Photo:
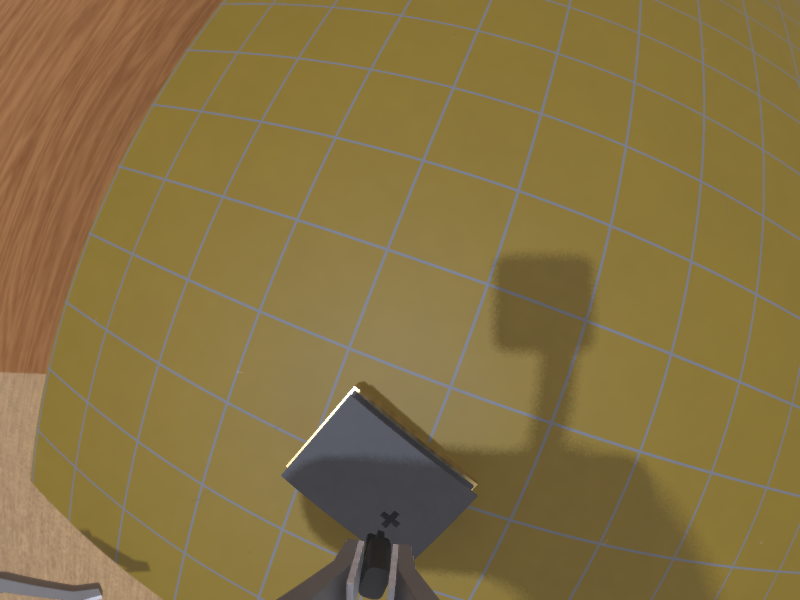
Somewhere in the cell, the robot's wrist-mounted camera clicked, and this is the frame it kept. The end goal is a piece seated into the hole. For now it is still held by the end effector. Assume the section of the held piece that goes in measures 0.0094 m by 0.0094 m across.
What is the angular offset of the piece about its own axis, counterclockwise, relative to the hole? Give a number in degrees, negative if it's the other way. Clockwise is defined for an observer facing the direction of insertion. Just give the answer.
20

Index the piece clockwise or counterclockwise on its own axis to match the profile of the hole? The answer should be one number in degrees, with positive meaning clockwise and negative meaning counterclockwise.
20

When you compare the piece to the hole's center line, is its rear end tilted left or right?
right

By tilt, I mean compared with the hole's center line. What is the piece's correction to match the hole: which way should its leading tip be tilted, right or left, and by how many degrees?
Right, 3 degrees

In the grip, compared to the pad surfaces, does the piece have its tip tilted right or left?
left

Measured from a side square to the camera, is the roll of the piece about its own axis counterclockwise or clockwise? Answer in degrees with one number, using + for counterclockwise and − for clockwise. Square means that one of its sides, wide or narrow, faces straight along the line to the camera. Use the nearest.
-15

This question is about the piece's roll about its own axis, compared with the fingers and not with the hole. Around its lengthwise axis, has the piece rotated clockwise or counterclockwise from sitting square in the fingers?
clockwise
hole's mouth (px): (390, 519)
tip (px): (377, 537)
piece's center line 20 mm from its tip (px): (376, 562)
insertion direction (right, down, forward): [0.03, 0.09, 1.00]
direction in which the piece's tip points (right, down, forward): [-0.02, 0.07, 1.00]
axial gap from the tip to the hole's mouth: 18.4 mm
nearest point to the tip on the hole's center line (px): (387, 538)
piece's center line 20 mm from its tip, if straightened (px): (373, 561)
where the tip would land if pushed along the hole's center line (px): (381, 519)
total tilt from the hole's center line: 3°
